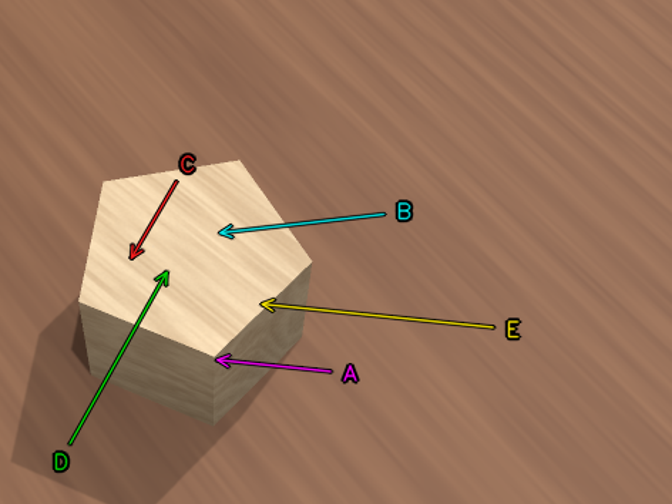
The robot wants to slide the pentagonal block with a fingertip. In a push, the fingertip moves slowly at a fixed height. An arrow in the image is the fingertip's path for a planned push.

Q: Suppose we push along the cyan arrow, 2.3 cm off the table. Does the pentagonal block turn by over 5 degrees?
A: Yes
